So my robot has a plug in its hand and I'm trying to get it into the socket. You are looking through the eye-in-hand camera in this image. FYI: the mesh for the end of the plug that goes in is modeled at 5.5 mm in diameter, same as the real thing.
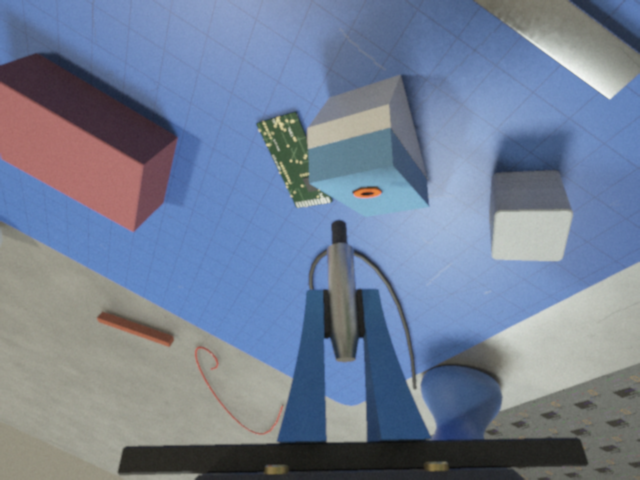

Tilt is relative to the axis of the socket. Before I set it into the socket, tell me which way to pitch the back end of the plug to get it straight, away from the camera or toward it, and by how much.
Away from the camera by 19°
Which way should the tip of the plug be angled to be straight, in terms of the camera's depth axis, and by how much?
Toward the camera, 19°
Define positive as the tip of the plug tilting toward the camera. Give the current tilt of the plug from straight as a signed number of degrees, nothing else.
-19
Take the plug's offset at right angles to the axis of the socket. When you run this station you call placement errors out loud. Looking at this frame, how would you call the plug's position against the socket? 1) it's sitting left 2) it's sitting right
1
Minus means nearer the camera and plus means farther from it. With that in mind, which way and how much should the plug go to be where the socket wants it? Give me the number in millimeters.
+22.5 mm
